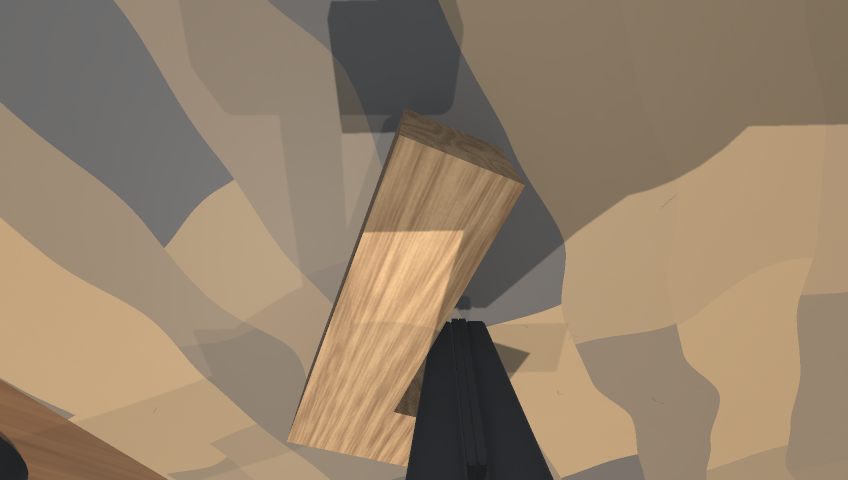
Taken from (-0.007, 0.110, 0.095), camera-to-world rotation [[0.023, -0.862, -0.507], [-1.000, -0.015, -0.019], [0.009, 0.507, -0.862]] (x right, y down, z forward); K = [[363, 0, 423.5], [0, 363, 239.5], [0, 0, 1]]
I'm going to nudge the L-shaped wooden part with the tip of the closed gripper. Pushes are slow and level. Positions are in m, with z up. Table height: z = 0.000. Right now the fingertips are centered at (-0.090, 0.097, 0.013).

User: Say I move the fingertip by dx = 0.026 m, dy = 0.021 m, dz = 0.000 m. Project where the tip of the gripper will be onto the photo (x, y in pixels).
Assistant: (388, 266)

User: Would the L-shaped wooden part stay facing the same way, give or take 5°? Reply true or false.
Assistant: false

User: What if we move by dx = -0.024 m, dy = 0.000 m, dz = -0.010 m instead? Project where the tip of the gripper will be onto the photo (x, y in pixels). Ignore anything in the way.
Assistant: (450, 361)

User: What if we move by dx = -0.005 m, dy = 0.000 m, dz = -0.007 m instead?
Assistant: (454, 330)
